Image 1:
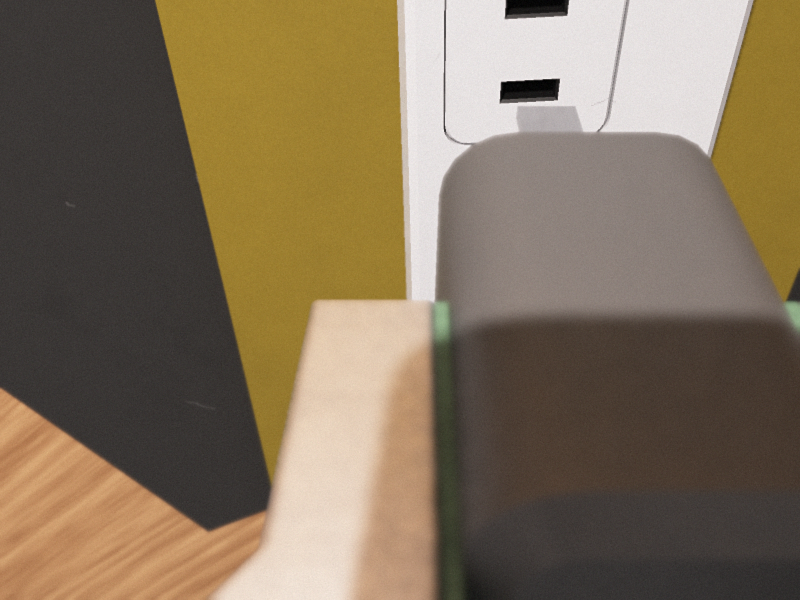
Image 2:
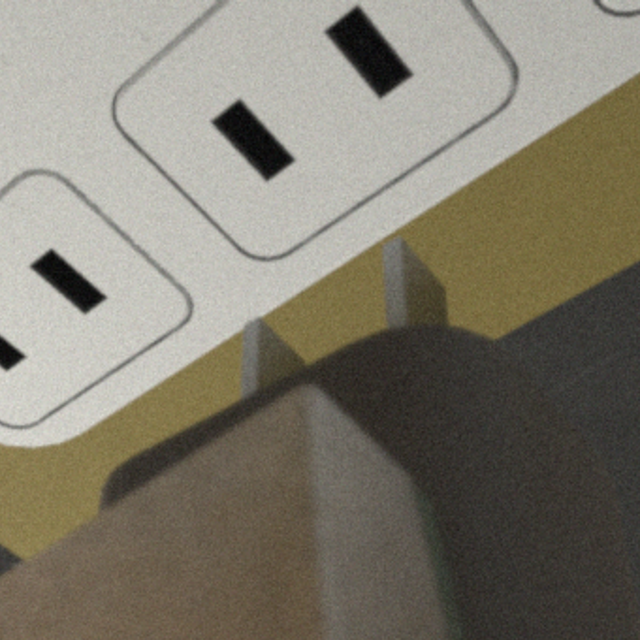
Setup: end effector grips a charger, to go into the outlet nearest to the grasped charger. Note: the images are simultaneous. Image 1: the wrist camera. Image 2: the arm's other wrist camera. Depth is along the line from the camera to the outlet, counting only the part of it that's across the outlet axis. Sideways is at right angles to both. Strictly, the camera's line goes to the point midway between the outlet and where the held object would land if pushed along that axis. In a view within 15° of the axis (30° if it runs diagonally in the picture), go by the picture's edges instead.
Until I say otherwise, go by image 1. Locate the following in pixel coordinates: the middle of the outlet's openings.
(533, 49)

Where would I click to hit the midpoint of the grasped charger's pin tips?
(538, 159)

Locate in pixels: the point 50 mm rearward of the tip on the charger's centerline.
(626, 541)

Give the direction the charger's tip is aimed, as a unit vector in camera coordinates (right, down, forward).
[0.00, -0.67, 0.74]

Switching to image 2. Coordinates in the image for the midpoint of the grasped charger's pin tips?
(341, 303)

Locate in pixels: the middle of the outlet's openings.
(309, 98)

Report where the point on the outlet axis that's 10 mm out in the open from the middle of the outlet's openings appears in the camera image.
(310, 162)

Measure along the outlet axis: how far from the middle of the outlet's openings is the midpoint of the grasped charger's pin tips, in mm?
25.3 mm

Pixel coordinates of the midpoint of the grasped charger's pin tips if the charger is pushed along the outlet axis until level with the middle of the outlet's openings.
(334, 126)

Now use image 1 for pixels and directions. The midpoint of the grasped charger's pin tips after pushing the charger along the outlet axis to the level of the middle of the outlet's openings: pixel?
(506, 51)

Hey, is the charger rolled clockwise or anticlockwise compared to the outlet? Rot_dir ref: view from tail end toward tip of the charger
clockwise

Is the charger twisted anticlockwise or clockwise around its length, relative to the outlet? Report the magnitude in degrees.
clockwise, 2°

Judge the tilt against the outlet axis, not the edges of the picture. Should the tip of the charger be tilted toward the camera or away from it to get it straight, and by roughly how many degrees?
Toward the camera, 4°

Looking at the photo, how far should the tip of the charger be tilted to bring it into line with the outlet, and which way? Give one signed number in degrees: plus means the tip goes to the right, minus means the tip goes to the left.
-2°

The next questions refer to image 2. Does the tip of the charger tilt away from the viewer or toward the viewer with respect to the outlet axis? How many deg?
toward, 4°

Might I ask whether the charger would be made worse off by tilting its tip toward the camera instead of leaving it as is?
Yes

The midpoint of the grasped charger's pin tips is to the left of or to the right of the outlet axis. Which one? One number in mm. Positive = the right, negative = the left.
2.1

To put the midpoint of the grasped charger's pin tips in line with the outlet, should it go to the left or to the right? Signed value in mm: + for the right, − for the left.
-2.1
